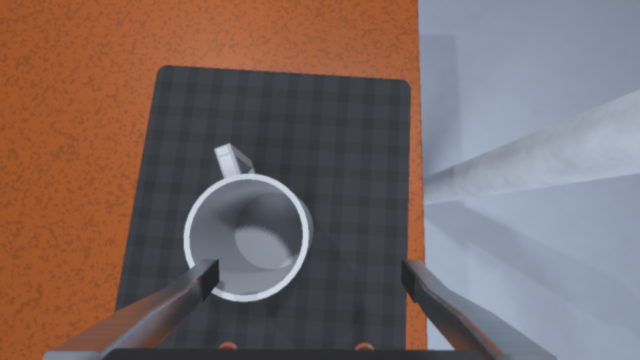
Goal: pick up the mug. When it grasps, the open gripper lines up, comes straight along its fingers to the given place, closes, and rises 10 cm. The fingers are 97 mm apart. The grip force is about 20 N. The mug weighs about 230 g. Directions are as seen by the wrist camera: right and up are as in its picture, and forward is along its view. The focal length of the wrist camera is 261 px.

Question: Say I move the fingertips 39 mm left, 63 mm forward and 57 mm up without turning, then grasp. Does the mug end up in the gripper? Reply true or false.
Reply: true
